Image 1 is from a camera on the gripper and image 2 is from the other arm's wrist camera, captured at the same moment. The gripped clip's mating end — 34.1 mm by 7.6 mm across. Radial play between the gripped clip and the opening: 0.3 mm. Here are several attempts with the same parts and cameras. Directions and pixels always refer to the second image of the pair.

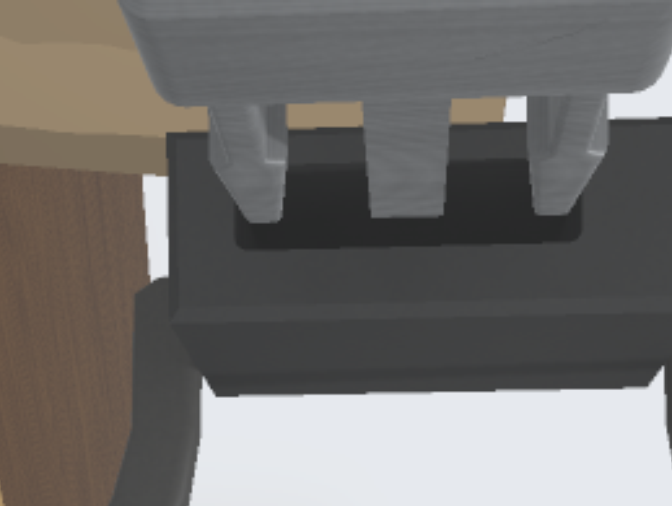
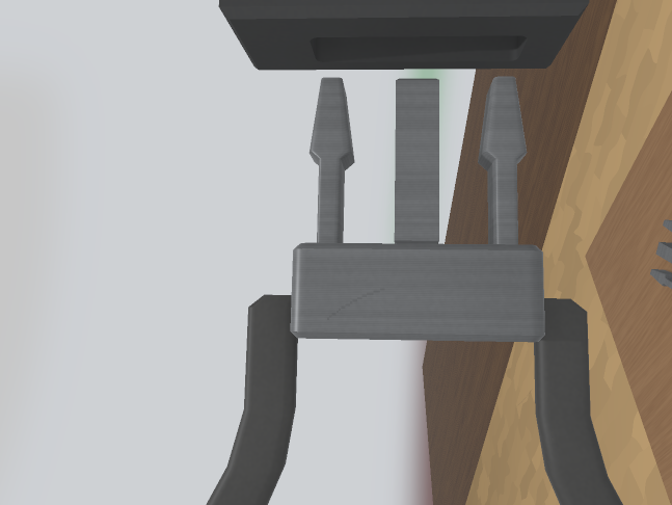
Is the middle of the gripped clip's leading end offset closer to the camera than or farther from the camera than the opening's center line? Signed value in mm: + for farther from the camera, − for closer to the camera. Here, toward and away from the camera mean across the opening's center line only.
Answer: 0.0

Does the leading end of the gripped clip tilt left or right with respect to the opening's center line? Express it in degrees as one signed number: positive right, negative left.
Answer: 0

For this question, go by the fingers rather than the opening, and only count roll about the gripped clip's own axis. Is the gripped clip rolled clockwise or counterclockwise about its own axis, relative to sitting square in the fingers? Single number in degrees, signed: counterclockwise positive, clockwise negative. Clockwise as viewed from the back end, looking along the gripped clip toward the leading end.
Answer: 0

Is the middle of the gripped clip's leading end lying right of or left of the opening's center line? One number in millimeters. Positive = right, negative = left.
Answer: 0.0

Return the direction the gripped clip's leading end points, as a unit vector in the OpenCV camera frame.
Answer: [0.01, -0.99, 0.12]

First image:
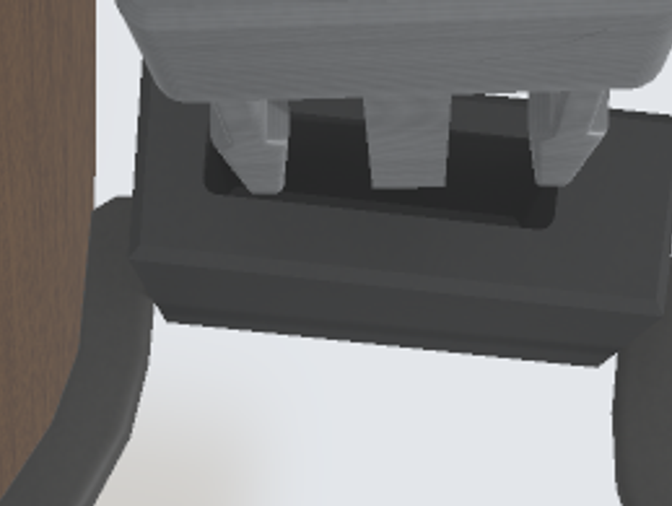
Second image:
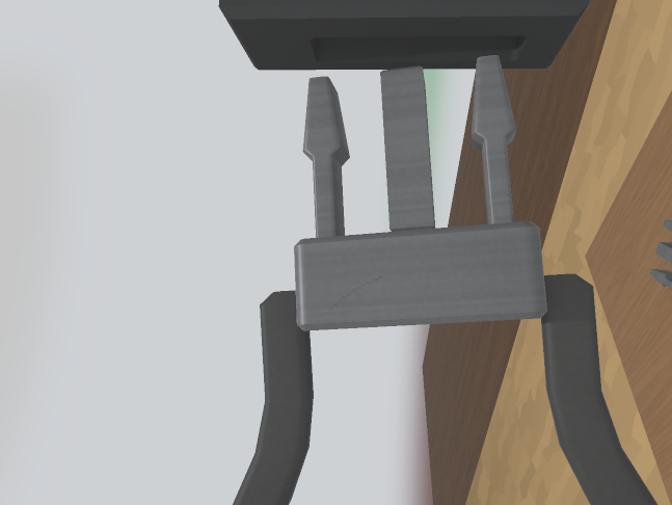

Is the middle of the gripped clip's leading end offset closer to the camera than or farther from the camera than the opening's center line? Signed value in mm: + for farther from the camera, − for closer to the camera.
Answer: 0.7

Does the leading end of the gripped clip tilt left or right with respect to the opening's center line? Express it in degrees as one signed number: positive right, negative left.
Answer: -4

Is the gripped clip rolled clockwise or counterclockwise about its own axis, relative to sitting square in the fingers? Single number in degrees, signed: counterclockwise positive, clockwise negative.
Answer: 0

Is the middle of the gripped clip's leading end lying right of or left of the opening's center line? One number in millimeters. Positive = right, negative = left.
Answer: -2.2

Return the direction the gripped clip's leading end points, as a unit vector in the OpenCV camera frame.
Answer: [-0.06, -0.99, 0.12]

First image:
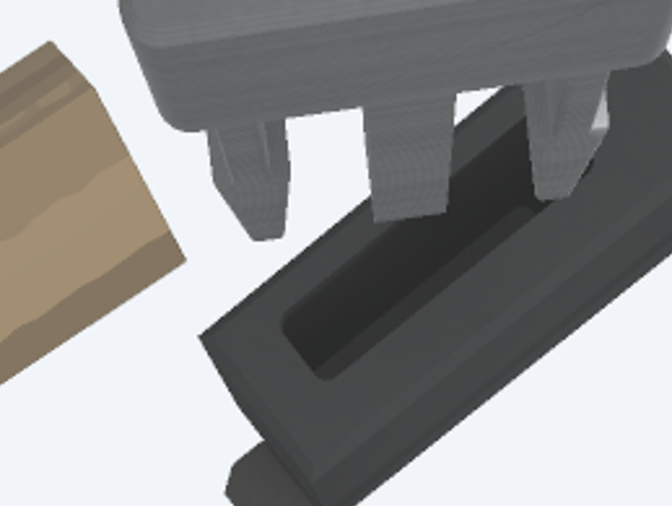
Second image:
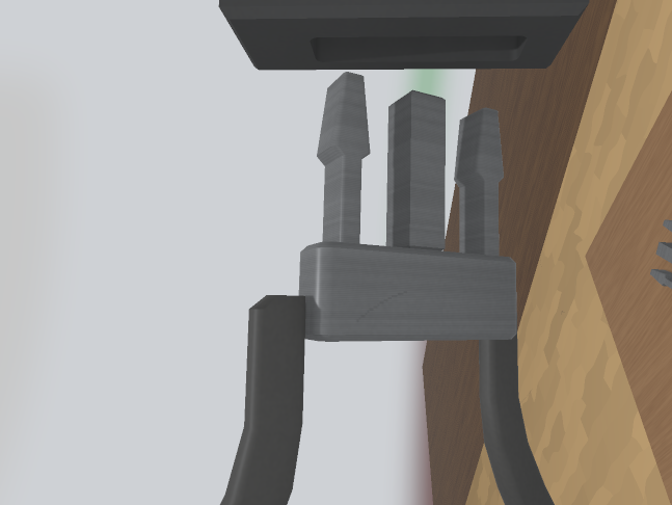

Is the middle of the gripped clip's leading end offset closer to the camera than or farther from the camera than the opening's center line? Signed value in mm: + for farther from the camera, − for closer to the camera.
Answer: 4.7

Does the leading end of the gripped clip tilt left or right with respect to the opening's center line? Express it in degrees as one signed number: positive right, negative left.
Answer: 0

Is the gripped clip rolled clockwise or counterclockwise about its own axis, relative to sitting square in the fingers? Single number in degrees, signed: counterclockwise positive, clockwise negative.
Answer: 7

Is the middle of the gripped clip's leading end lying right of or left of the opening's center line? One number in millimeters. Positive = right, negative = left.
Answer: 0.0

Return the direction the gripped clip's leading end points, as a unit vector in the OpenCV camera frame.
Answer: [0.02, -0.99, 0.12]

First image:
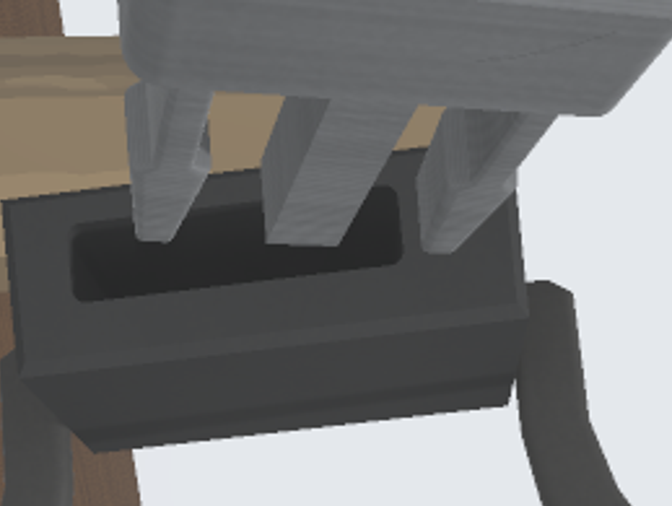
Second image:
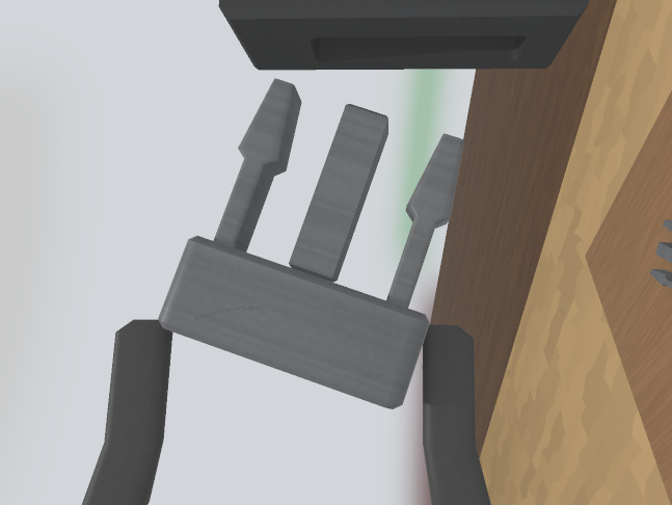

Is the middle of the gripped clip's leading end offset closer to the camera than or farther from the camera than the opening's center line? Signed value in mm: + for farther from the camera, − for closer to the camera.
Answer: -2.6

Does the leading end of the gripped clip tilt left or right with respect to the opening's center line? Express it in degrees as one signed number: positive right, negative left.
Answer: 18

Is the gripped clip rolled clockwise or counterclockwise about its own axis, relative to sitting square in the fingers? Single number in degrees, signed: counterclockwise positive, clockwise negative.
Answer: 4

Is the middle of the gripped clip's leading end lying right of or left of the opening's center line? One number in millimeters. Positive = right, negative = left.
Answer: -7.7

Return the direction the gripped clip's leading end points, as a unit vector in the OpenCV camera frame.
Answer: [0.33, -0.94, 0.09]
